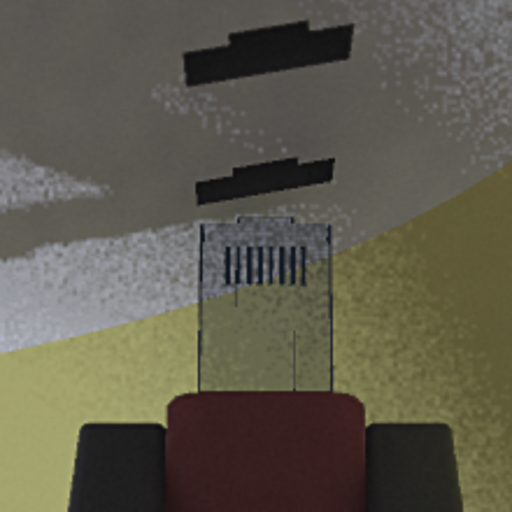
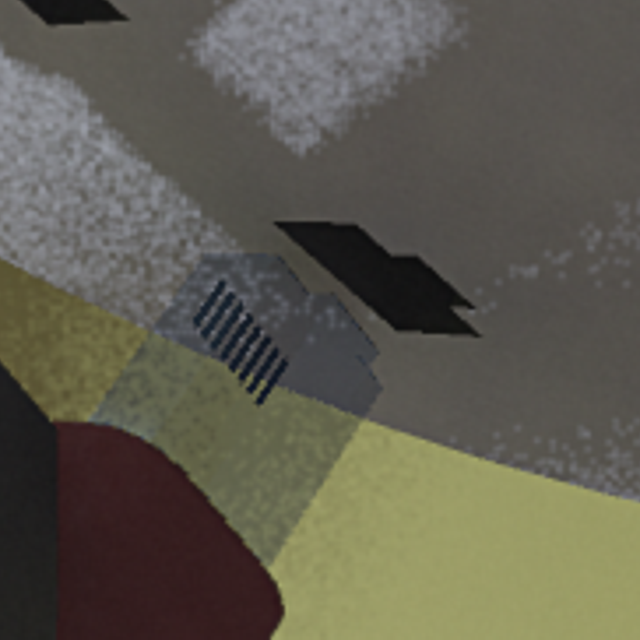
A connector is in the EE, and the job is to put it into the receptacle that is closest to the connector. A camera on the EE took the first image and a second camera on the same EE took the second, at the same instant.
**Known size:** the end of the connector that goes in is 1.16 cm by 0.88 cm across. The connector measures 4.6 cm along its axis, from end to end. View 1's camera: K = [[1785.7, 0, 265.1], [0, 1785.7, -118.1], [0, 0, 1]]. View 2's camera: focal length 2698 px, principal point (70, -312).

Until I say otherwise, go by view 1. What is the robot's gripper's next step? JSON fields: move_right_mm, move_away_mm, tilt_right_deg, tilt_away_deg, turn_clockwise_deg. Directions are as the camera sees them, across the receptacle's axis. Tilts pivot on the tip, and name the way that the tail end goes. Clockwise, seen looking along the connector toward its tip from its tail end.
{"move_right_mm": 0.8, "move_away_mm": -4.8, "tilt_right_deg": 11, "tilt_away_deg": 1, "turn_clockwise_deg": 0}
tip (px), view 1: (265, 231)
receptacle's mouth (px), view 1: (265, 182)
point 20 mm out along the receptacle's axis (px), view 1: (308, 410)
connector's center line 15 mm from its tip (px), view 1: (265, 402)
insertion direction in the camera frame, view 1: [-0.18, -0.88, 0.43]
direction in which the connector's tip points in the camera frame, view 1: [0.00, -0.90, 0.44]
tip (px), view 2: (295, 317)
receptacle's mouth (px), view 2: (376, 279)
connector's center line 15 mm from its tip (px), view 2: (164, 514)
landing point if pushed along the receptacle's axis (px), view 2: (316, 272)
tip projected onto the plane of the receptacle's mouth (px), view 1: (259, 198)
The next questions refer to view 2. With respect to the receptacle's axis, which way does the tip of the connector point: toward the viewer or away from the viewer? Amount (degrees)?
7° away
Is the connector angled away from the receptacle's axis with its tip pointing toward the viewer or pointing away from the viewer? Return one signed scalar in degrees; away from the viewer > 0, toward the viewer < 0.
7
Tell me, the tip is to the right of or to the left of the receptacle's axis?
left
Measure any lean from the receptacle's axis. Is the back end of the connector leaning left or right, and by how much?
Left, 8°
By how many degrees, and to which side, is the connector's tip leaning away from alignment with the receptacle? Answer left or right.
8 degrees, right
